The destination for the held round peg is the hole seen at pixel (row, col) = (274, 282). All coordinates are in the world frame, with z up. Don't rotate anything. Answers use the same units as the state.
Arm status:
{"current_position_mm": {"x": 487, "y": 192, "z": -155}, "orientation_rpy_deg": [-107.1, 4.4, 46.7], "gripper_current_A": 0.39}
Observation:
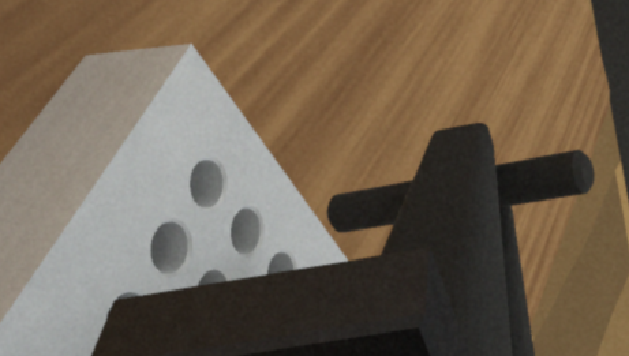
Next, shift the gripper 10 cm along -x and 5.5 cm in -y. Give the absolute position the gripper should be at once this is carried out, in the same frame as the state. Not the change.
{"x": 387, "y": 137, "z": -155}
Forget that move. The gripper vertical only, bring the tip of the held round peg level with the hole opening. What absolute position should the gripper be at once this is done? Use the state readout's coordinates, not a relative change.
{"x": 487, "y": 192, "z": -169}
